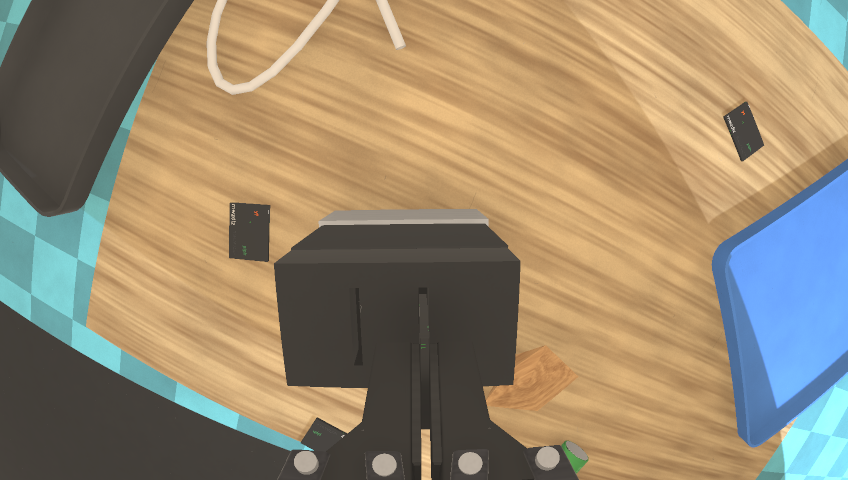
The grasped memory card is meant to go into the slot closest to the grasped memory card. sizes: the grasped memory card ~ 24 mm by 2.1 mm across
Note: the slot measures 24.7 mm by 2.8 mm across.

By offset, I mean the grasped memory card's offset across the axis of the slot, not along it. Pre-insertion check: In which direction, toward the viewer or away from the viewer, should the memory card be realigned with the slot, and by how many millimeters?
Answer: Toward the viewer, 0.9 mm
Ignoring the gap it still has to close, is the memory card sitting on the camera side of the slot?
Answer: No
